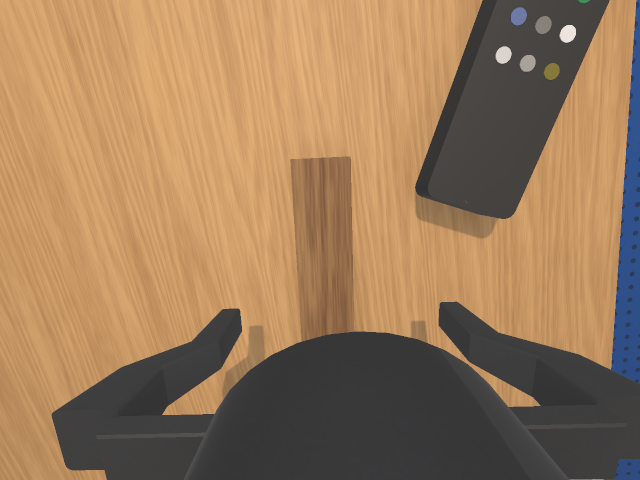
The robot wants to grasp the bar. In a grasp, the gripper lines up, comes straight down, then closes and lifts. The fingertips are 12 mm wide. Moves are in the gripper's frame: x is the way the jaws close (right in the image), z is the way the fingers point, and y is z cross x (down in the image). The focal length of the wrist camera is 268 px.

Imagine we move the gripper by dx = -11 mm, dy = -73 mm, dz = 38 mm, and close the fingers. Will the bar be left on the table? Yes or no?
No

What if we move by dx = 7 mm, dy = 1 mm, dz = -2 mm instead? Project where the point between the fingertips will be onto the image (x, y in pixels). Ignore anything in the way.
[355, 321]

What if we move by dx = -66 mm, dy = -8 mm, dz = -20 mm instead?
[172, 330]

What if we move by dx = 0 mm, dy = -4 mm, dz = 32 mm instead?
[335, 284]

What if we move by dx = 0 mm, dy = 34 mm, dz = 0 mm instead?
[341, 382]
